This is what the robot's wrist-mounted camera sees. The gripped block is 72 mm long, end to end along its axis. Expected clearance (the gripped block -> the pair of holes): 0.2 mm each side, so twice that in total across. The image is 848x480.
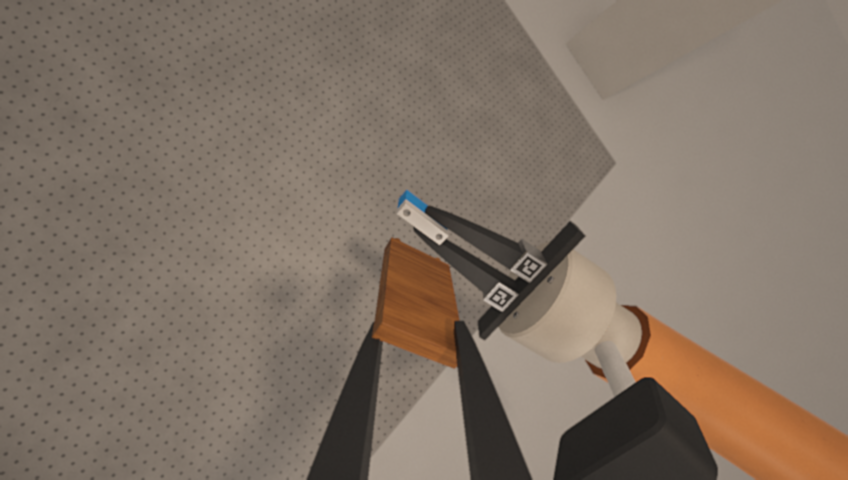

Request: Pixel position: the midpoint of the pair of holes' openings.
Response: (423, 225)

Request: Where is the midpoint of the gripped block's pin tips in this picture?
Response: (417, 250)

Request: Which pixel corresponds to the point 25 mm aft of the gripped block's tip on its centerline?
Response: (418, 275)

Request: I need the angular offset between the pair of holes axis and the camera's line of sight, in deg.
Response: 27 deg

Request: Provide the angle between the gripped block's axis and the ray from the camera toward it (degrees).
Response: 31 deg

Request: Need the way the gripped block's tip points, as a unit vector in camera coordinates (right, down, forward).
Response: [-0.05, -0.46, 0.88]

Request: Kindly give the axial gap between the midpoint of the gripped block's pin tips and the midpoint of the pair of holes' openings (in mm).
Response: 21 mm

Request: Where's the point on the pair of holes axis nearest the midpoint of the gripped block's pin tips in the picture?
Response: (423, 242)

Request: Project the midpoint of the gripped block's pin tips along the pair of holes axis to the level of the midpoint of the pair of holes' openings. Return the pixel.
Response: (417, 232)

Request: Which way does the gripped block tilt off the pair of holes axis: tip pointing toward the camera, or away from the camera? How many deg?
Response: Away, 1 deg

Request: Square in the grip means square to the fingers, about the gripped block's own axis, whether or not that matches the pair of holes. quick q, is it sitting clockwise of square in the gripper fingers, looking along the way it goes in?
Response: yes

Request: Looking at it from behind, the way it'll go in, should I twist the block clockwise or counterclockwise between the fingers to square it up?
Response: counterclockwise

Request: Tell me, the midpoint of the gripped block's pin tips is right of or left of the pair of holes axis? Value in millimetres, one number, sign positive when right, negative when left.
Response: -4

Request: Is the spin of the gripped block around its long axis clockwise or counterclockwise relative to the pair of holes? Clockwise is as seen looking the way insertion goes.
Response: Counterclockwise

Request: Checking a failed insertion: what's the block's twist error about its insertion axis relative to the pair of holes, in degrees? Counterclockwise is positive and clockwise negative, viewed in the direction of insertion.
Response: 9°

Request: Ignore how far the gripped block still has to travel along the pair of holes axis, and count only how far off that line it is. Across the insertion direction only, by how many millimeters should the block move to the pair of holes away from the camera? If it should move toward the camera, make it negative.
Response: -5 mm
